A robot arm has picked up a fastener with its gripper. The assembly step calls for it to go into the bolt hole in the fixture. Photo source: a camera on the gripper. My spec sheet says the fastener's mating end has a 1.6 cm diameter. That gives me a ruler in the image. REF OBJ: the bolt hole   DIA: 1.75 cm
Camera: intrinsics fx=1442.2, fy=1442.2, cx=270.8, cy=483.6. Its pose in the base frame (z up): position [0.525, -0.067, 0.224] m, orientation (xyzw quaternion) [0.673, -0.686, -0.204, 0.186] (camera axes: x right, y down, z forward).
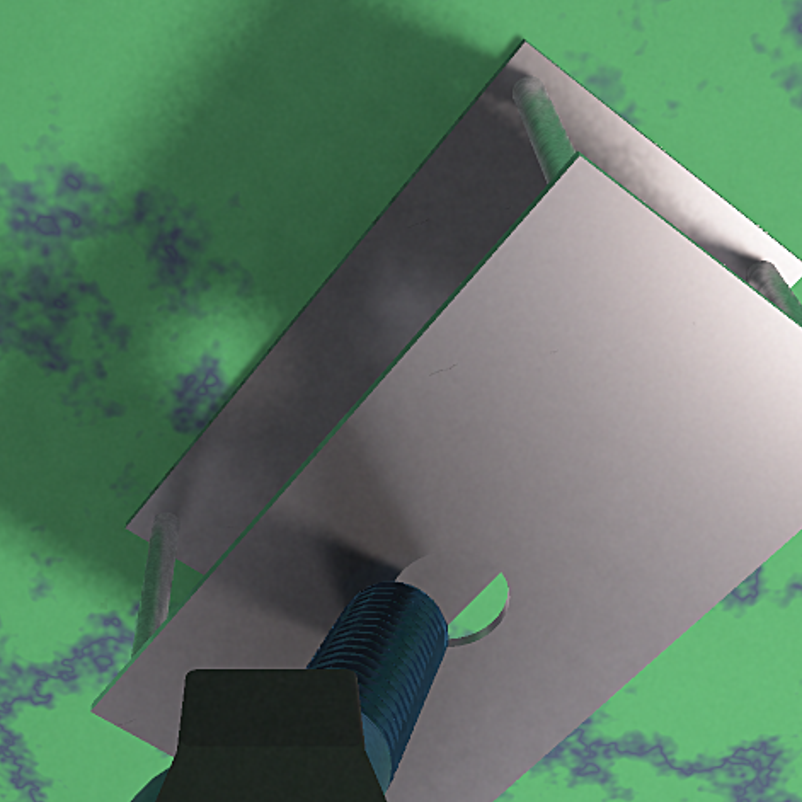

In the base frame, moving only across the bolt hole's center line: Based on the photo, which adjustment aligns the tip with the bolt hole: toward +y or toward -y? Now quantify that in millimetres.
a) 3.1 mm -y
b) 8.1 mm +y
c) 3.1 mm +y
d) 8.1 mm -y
d
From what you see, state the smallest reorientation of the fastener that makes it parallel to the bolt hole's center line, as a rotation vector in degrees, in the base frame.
[14, -16, 0]
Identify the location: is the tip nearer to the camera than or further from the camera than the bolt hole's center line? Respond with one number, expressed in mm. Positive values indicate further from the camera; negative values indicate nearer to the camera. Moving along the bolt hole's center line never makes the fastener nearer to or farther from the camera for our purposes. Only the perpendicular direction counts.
1.2
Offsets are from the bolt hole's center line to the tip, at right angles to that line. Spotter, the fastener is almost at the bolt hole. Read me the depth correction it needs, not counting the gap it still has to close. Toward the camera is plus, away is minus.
+1.2 mm
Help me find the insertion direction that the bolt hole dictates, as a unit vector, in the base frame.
[0.00, 0.00, -1.00]
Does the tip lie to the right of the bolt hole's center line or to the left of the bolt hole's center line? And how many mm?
Left, 8.3 mm
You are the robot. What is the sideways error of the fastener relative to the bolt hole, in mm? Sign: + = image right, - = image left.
-8.3 mm
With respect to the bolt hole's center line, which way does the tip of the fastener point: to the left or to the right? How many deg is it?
Right, 12°
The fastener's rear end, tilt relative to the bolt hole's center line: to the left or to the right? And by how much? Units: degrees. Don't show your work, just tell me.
Left, 12°
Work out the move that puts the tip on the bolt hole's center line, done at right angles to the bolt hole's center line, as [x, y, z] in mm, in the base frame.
[2.2, -8.1, 0.0]
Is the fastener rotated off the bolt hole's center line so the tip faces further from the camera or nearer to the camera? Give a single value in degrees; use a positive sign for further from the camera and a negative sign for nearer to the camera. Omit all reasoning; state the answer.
18
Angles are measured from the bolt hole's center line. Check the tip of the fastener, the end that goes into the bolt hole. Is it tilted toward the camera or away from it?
Away from it
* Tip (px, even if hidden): (395, 630)
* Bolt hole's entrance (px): (449, 600)
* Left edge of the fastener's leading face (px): (346, 632)
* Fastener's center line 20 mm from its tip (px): (366, 683)
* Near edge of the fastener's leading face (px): (392, 583)
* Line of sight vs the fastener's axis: 23°
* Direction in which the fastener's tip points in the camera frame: [0.27, -0.26, 0.93]
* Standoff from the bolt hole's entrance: 4.3 mm
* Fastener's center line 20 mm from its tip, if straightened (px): (403, 723)
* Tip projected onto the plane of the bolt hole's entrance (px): (393, 612)
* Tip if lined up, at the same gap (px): (451, 617)
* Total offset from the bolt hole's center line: 8.4 mm
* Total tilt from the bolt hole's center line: 22°
